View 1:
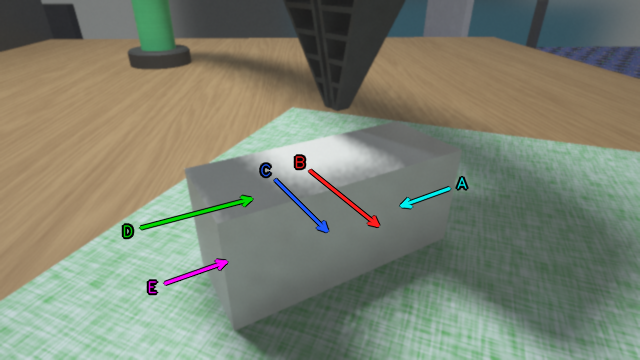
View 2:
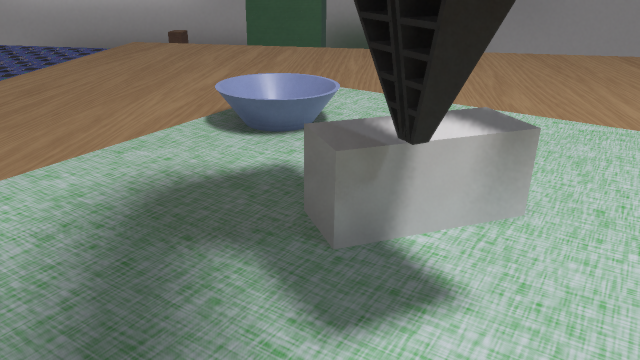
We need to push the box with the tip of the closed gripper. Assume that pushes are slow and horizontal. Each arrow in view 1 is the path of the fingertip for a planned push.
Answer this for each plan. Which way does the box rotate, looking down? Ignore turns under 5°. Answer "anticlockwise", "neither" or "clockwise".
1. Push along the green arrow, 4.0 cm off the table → neither
